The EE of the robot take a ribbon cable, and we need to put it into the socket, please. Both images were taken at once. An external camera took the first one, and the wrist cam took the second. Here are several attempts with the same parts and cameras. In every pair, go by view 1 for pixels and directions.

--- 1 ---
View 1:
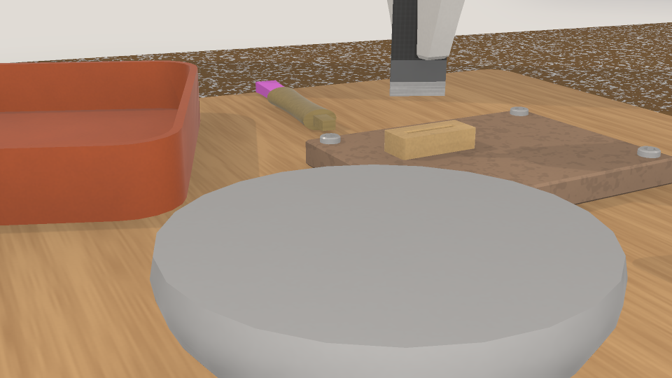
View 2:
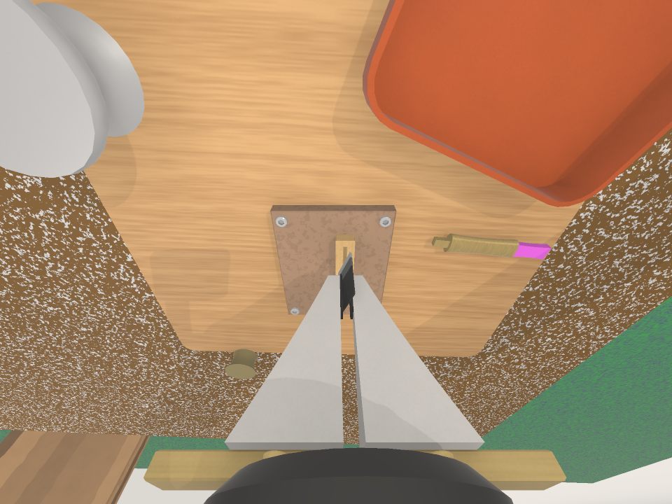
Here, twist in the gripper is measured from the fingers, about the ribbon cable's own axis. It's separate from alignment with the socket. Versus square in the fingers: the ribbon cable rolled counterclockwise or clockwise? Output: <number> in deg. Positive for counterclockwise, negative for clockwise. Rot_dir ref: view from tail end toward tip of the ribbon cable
-22
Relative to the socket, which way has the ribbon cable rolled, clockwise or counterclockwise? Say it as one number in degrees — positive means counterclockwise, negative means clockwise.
-22
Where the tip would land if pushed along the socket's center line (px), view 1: [415, 131]
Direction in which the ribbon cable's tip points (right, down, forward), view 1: [-0.02, 0.95, 0.32]

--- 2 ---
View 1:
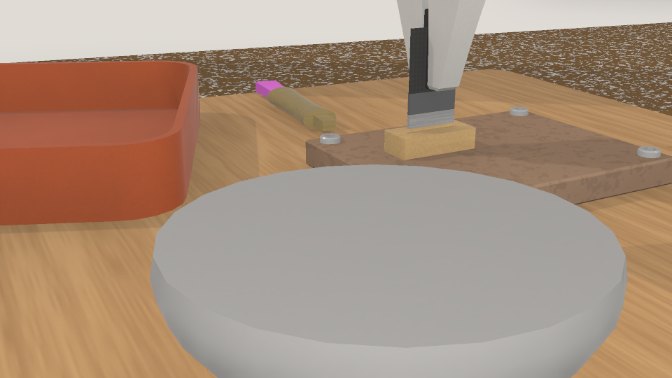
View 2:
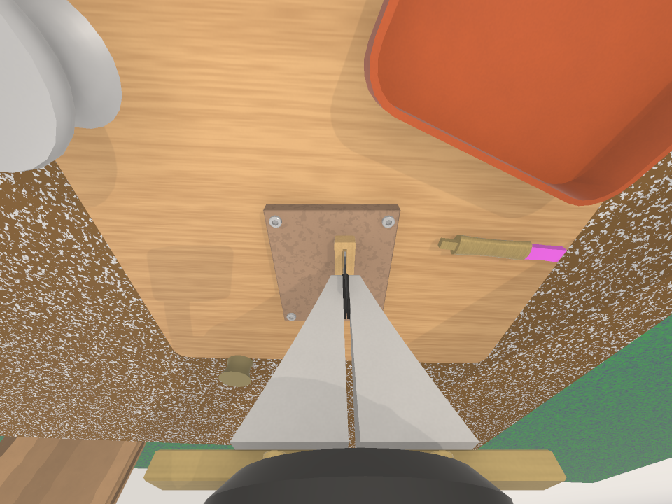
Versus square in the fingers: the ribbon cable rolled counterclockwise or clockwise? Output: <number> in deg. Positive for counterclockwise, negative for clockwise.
0
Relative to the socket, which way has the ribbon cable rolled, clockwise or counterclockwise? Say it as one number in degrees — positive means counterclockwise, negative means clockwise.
0
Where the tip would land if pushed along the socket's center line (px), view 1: [430, 128]
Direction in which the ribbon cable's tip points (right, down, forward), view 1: [0.00, 0.94, 0.33]

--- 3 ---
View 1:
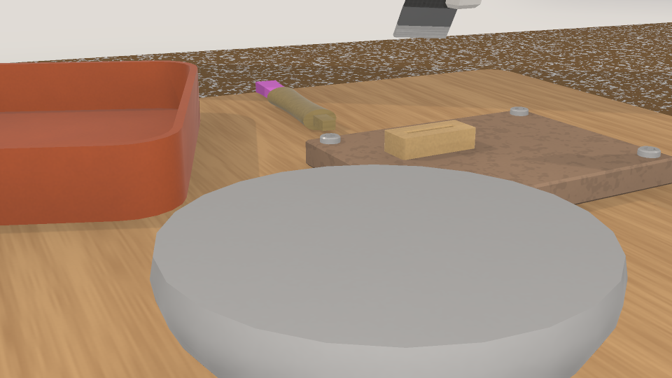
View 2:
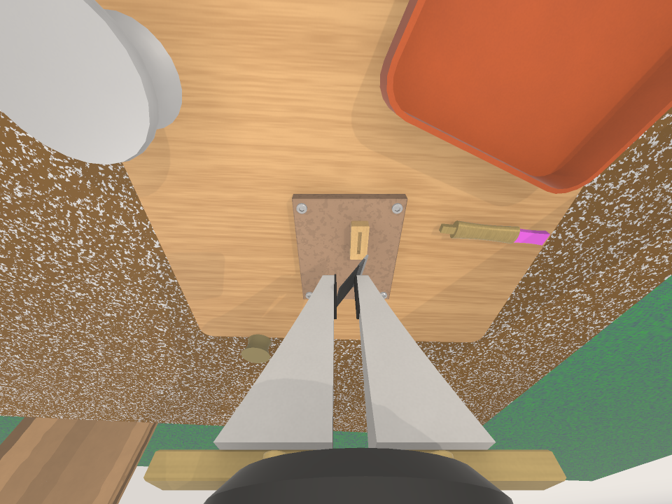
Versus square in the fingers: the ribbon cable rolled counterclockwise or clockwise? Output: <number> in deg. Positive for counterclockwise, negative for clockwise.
-11
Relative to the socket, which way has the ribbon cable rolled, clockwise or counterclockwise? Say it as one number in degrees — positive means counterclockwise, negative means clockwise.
-11
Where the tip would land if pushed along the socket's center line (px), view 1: [416, 130]
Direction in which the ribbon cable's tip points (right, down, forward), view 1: [-0.22, 0.65, 0.72]

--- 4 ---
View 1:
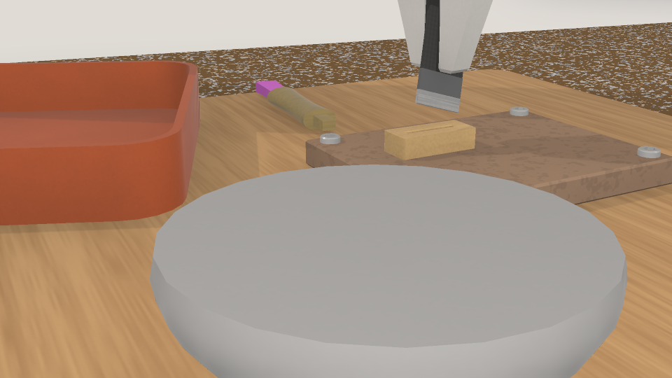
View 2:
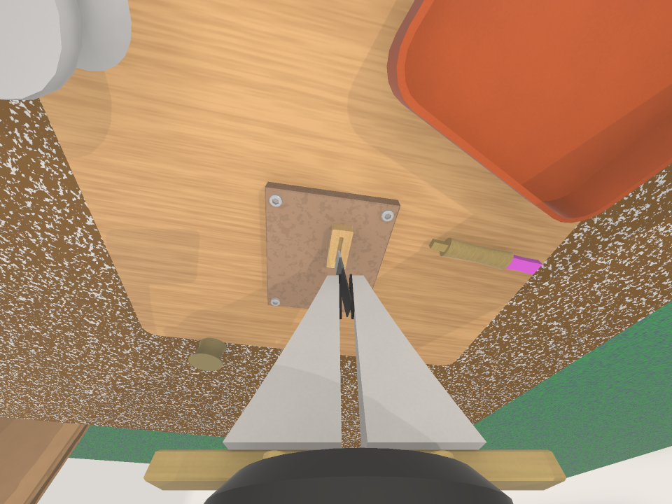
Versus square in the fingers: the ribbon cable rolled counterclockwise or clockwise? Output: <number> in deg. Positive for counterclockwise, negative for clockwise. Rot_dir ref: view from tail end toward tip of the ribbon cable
-6
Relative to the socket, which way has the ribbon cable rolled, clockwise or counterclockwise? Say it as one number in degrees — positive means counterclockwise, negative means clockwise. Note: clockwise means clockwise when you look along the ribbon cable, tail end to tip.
+4
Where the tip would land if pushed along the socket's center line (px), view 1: [436, 129]
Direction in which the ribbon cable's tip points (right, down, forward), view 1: [-0.13, 0.99, -0.01]
